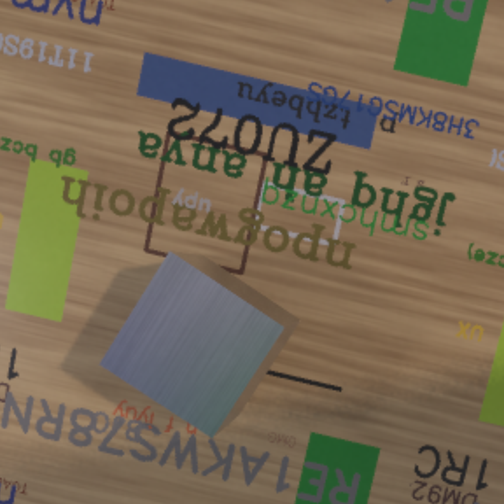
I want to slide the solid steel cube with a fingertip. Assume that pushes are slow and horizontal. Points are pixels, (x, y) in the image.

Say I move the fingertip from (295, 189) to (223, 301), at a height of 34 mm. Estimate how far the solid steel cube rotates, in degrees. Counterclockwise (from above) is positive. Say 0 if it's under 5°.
0
